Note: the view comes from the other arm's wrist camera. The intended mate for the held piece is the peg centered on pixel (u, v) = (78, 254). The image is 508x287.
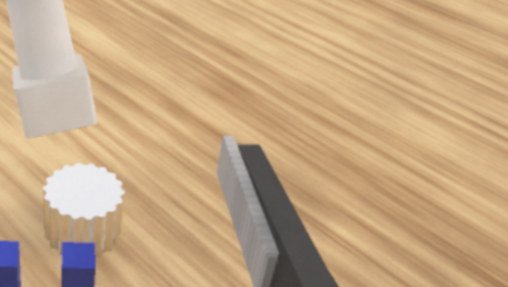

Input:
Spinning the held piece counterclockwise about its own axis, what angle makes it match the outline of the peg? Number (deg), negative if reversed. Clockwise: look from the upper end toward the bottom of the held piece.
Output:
-8
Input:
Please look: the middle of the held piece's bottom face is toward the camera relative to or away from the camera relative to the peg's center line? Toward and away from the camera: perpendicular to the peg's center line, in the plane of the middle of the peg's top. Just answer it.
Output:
Away
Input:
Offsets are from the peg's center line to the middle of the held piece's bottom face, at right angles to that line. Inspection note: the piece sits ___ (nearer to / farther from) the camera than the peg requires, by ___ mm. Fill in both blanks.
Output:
Farther from, 11 mm
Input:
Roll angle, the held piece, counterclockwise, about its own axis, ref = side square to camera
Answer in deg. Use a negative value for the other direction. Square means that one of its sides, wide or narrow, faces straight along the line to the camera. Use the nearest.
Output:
+1
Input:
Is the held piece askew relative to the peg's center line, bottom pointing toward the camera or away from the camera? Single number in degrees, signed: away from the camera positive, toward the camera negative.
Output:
-15
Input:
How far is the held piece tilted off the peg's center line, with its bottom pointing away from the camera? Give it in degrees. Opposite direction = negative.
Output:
-15
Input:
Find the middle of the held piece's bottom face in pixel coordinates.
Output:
(58, 119)
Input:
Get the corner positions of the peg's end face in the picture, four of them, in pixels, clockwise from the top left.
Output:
(62, 241), (95, 242), (95, 268), (61, 267)
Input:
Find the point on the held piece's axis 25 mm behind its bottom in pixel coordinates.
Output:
(35, 8)
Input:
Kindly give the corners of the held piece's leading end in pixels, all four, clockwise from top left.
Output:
(22, 114), (88, 100), (98, 124), (25, 140)
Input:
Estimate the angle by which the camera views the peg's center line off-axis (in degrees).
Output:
41°
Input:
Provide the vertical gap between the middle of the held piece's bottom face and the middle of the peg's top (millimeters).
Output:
32 mm
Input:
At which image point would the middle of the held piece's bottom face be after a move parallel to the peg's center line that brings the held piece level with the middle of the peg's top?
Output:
(57, 220)
